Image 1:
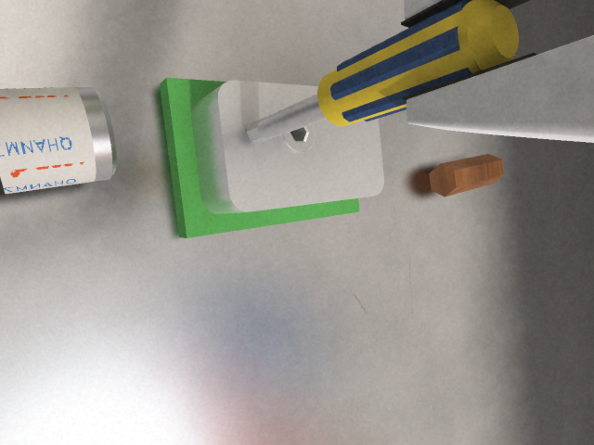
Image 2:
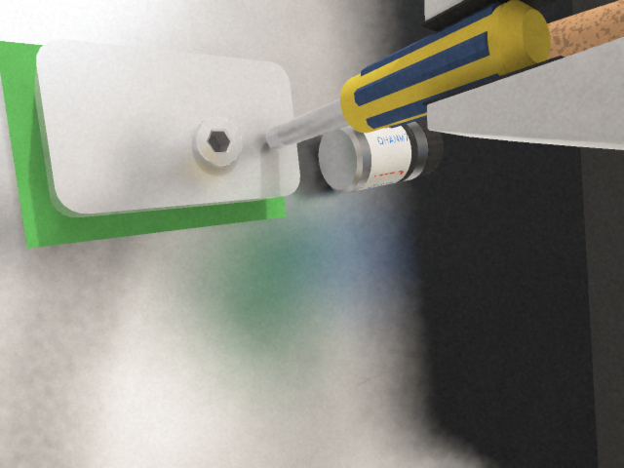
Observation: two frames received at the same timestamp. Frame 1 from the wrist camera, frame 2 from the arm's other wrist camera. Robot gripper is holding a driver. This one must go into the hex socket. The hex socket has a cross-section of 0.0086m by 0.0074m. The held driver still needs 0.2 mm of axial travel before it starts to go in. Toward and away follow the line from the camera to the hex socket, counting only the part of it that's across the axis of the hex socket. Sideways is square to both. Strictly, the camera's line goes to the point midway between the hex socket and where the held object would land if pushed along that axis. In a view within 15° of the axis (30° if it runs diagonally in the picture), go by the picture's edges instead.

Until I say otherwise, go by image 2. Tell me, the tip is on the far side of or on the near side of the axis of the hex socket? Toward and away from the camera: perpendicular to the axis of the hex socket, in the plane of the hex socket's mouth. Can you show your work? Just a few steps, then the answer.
Image 2: tip at (274, 139), hex socket at (220, 141)
Image 1: tip at (255, 133), hex socket at (299, 131)
Let g be the gap along the axis, d the offset away from image 2's camera, and s the offset downward in image 2
s ≈ 7.2 mm
In image 2 it looks 18.7 mm out along the axis: 0.42 g + 0.91 d - 0.05 s = 18.7
In image 1 it looks -17.2 mm out along the axis: 0.6 g - 0.8 d - 0.07 s = -17.2
Solving: g = 0.1 mm, d = 20.9 mm
Final answer: far side
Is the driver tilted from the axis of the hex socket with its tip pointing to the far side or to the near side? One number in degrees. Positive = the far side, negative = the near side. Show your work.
If it were straight, the driver would be seen about 31° from end-on
It's seen about 31° from end-on
Its tail end leans 31 - 31 = 0°
Final answer: 0
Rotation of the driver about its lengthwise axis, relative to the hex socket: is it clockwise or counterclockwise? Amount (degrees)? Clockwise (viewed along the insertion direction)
6° clockwise
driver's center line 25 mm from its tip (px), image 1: (288, 119)
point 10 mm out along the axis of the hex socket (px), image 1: (313, 127)
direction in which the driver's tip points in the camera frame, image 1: [-0.56, 0.01, 0.83]
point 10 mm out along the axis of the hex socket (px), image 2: (231, 135)
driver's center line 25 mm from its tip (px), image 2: (309, 125)
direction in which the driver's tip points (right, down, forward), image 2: [-0.56, 0.01, 0.83]
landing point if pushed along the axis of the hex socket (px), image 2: (273, 139)
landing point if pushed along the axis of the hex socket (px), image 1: (254, 133)
